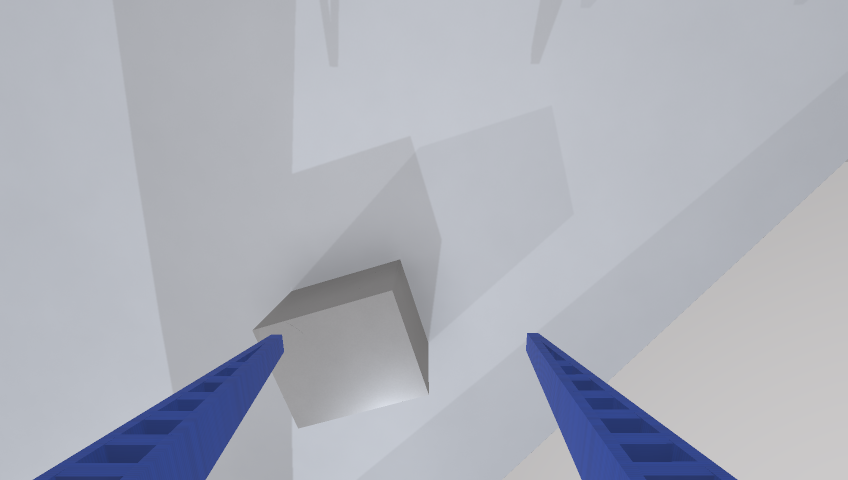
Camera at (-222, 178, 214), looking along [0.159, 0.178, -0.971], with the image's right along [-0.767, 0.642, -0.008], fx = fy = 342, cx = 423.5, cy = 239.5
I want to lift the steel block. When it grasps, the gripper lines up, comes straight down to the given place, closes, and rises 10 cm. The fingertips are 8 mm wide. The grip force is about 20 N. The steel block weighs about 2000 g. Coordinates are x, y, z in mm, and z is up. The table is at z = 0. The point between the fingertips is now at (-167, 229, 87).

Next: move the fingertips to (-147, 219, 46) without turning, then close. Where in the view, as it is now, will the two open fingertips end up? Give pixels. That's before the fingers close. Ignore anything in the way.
(274, 310) and (463, 308)

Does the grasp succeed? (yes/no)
no
